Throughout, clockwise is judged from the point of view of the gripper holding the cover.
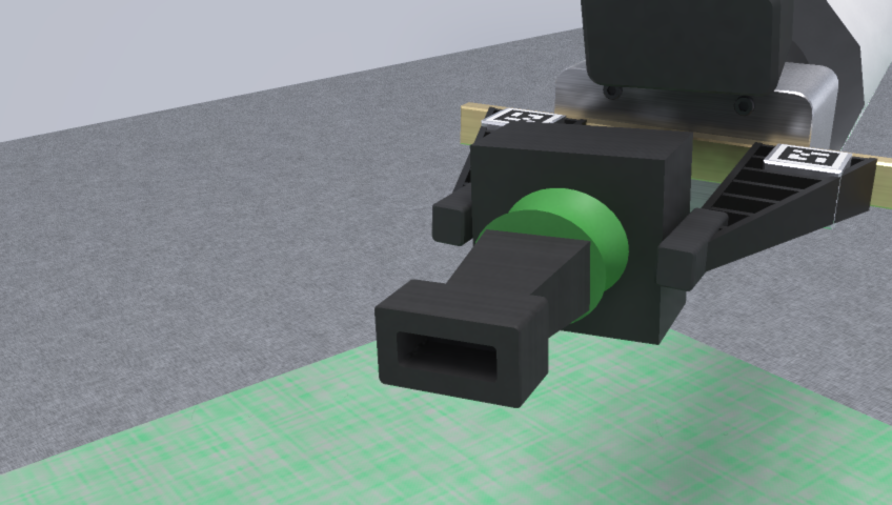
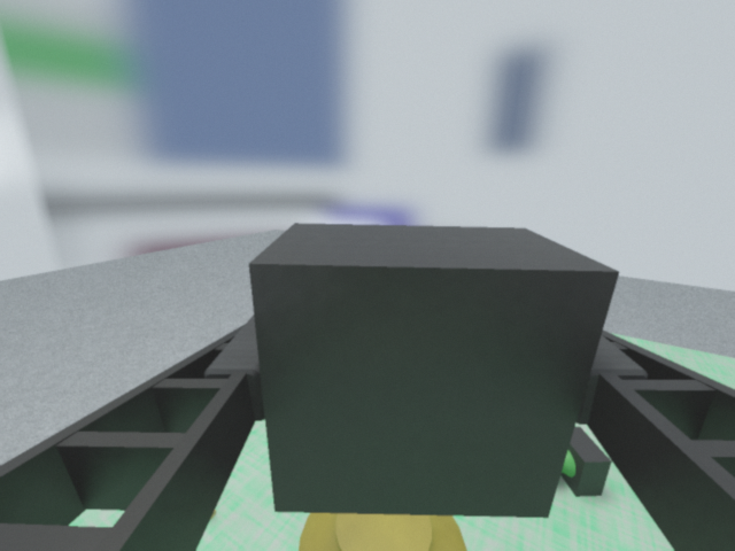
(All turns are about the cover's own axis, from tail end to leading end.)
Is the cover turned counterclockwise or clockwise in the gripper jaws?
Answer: Clockwise
